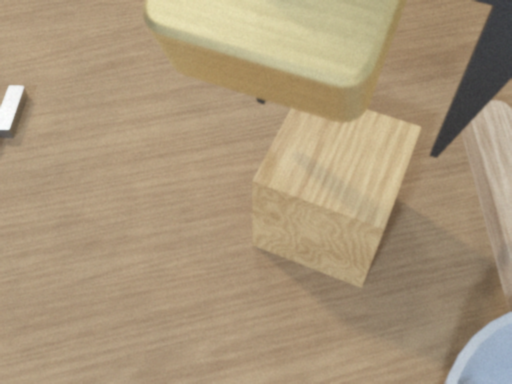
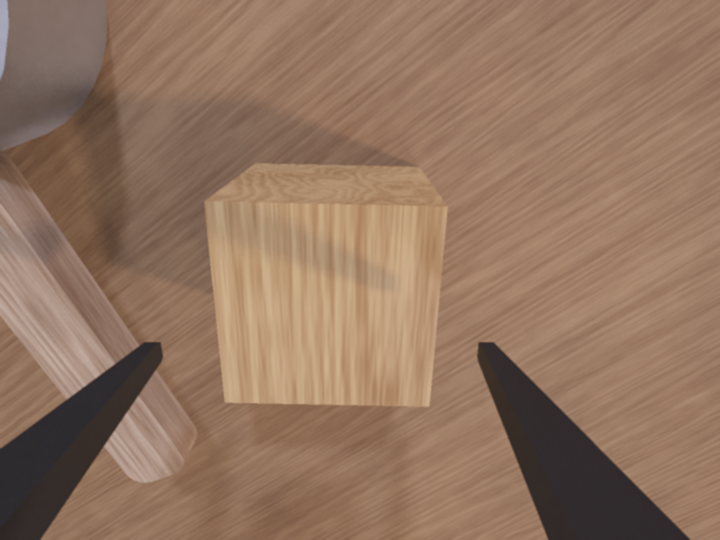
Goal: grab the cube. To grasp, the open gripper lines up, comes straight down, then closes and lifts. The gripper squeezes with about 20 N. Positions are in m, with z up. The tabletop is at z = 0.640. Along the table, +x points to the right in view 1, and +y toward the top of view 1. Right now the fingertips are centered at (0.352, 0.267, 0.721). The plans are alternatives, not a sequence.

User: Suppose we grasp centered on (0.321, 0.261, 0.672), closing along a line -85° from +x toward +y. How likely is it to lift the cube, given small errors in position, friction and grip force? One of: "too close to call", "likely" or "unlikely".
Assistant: unlikely

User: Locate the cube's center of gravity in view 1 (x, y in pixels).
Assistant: (331, 189)

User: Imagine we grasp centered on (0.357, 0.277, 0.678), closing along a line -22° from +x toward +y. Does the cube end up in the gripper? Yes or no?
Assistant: Yes
